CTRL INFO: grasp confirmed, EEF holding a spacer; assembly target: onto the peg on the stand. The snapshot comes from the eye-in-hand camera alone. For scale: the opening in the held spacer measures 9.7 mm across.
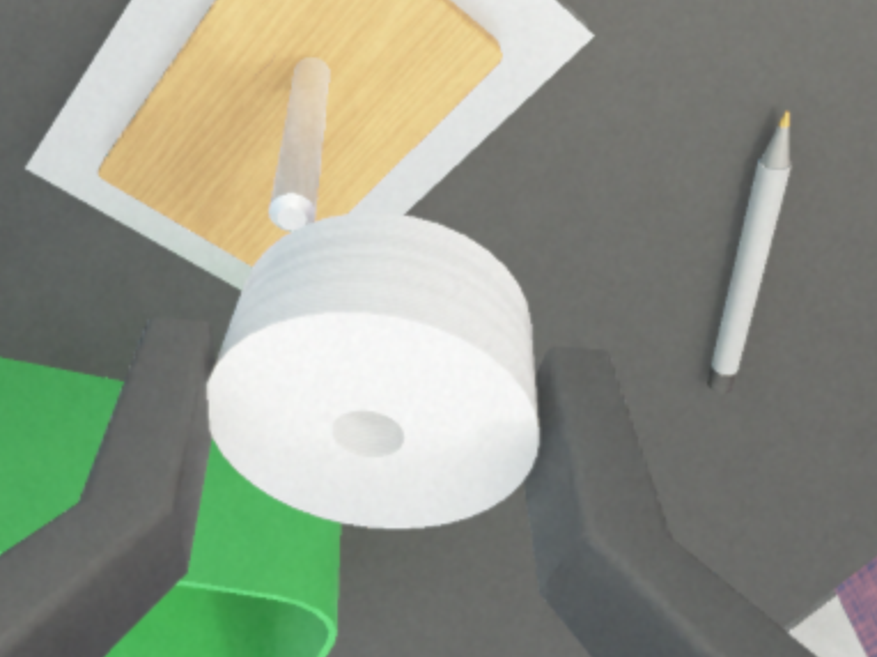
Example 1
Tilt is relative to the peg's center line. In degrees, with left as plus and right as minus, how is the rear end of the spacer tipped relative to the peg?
+6.5°

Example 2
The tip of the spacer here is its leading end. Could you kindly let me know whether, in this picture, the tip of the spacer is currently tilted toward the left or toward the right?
The tip is tilted toward the right.

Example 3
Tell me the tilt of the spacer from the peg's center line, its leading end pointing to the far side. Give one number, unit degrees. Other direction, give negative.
0.2

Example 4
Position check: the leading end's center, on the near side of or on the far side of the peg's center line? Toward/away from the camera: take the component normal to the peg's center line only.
near side

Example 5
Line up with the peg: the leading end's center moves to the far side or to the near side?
far side
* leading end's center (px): (383, 328)
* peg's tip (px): (291, 218)
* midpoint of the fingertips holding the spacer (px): (374, 377)
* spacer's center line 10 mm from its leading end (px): (375, 378)
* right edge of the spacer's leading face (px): (527, 349)
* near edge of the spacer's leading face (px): (397, 213)
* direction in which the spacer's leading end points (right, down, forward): [0.13, -0.61, 0.78]

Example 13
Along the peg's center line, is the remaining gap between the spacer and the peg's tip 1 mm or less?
no
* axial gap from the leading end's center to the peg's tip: 27.2 mm
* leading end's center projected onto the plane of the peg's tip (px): (381, 219)
